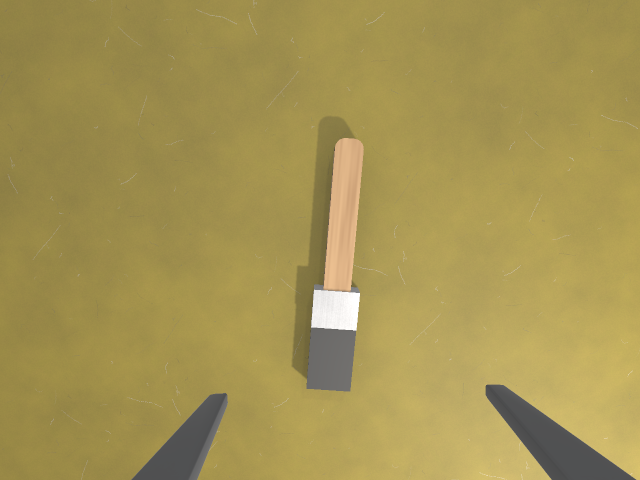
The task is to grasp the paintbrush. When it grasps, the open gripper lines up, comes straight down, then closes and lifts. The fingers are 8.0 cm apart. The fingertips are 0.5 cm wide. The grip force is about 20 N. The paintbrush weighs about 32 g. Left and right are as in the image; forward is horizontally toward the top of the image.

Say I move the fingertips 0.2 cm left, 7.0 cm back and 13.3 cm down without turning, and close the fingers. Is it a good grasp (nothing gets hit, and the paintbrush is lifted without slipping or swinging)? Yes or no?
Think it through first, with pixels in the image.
Open fingertips: (275, 380) and (389, 376)
Their height above the table: 0.6 cm
Way in: clear.
The fingers overlap it by 0.6 cm from their tips.
Width at the pads: 3.0 cm
Once gripped, the pads press on it about 5° from head-on.
Weight: about 32 g
Center of mass: (337, 282), 7.0 cm horizontally from the middle of where it's gripped
The pads can hold that.
Answer: Yes
